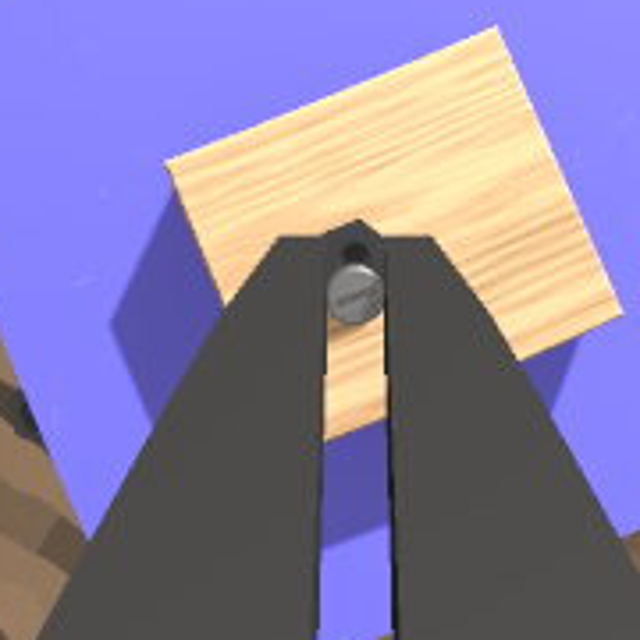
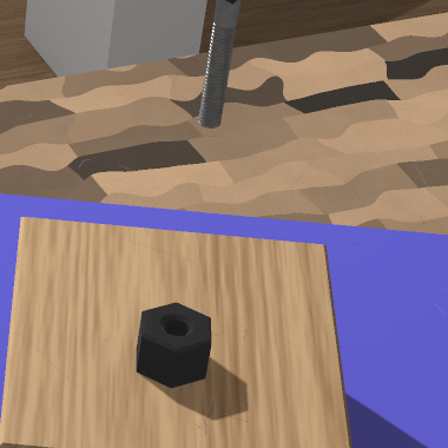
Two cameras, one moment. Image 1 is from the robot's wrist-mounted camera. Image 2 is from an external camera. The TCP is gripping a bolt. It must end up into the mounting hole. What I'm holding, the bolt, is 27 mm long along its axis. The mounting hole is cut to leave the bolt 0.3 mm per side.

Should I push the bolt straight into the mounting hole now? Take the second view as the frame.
Yes. It's lined up and straight, so push it straight in.
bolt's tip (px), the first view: (355, 275)
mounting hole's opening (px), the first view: (354, 258)
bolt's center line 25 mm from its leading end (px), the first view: (355, 294)
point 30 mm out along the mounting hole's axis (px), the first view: (353, 274)
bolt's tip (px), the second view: (209, 122)
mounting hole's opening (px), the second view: (176, 324)
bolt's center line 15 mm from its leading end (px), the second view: (225, 20)
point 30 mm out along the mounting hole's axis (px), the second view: (206, 145)
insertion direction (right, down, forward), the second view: [-0.05, 0.80, 0.60]
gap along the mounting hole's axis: 33.4 mm
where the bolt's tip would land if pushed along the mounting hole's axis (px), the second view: (176, 323)
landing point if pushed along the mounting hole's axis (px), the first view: (355, 257)
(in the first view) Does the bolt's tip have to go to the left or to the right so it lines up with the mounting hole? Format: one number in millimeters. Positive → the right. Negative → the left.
-0.2
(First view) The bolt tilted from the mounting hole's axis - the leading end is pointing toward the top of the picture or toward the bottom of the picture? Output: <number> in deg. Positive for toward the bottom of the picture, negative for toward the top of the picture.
0
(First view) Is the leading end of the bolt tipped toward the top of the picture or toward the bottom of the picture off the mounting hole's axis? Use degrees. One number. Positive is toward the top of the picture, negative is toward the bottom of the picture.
0
